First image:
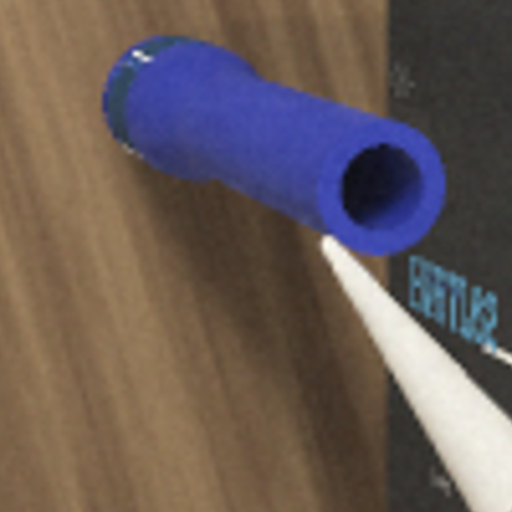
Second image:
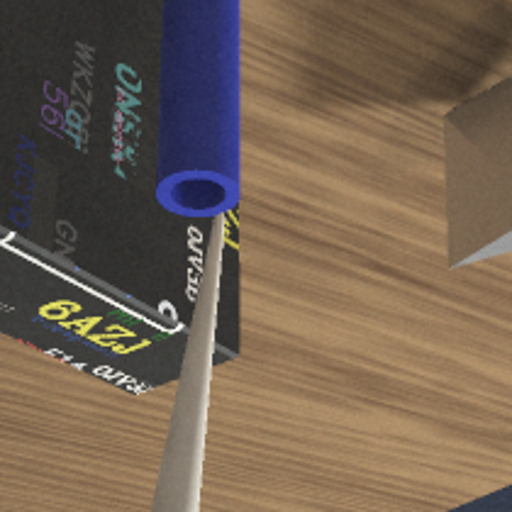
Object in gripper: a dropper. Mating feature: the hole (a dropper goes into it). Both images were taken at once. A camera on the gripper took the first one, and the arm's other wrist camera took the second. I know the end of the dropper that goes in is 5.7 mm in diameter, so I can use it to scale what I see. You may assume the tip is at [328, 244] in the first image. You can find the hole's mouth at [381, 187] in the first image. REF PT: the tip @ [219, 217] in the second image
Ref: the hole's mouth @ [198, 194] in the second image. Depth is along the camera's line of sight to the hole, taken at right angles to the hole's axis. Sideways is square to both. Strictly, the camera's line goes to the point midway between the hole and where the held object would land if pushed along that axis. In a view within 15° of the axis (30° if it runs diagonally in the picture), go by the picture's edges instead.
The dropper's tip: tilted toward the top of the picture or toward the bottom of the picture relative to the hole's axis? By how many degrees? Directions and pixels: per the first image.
9 deg up
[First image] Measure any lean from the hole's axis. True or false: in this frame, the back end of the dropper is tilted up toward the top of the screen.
False
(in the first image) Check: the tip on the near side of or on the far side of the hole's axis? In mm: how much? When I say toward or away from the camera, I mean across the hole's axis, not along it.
3.7 mm to the near side
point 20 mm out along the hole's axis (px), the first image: [460, 220]
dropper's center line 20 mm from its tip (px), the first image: [402, 343]
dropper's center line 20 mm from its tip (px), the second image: [195, 373]
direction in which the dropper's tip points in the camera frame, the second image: [0.13, -0.77, 0.63]
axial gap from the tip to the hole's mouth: 6.9 mm
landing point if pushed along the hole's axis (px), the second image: [220, 164]
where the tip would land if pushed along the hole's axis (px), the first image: [305, 232]
